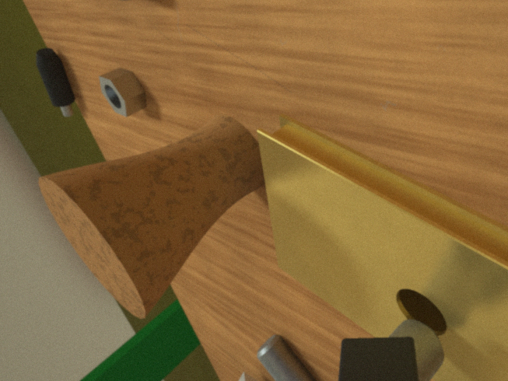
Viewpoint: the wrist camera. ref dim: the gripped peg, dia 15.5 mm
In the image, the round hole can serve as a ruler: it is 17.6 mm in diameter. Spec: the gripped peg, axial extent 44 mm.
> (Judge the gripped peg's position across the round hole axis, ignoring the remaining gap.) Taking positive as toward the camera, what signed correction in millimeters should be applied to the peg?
+2.8 mm

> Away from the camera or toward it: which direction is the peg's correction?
Toward the camera.

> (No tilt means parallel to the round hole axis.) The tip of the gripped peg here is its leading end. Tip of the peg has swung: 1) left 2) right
2

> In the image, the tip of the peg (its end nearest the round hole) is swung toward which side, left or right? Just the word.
right

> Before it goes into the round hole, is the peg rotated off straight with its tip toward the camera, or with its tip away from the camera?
It's rotated with its tip away from the camera.

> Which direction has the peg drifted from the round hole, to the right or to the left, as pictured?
It has drifted to the right.

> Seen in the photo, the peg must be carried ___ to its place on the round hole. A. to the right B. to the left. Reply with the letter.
B
